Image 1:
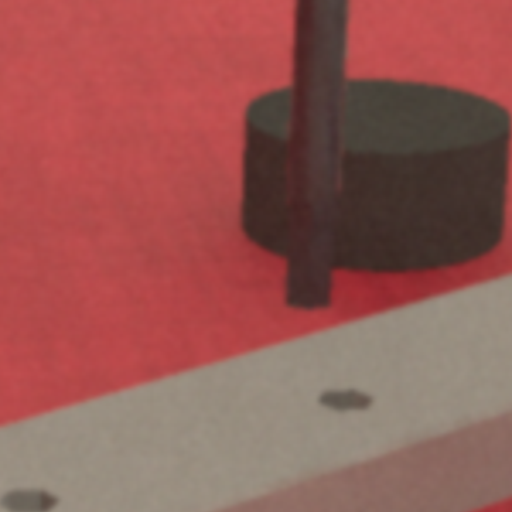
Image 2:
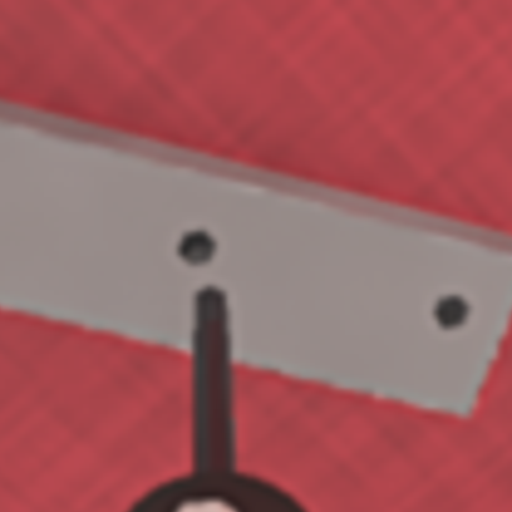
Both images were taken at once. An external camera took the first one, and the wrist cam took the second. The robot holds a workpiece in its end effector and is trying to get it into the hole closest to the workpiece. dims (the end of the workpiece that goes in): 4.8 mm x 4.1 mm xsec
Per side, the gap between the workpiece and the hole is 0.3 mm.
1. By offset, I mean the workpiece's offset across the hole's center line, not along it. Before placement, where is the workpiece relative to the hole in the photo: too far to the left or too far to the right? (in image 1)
It's too far to the left.

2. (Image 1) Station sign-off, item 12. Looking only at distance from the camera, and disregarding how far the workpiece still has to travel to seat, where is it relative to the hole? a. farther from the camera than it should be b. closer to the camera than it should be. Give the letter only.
a

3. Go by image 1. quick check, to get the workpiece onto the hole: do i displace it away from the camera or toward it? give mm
toward the camera, 1.2 mm

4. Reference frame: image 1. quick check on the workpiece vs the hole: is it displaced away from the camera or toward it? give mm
away from the camera, 1.2 mm

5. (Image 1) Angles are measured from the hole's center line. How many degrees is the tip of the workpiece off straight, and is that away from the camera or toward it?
7°, toward the camera

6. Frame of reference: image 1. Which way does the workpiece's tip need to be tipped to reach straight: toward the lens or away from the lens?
Away from the lens, by 7°.
